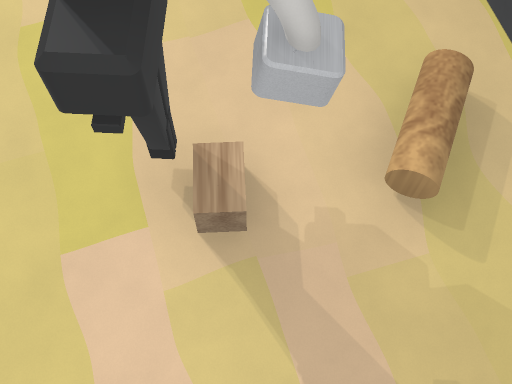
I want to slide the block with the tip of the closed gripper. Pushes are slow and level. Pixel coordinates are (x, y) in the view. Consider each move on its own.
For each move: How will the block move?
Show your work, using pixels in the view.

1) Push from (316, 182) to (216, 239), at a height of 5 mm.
Center of mass: (220, 187)
Looking along the push, its line passes 22 mm left of the center of mass.
Pushing on the left turns it clockwise.
Answer: It slides, and turns clockwise by about 45° (seen from above).

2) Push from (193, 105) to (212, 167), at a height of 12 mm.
Center of mass: (220, 187)
The line of the push goes through the center of mass.
That leaves almost no lever to turn it.
Answer: It slides along with almost no turn.
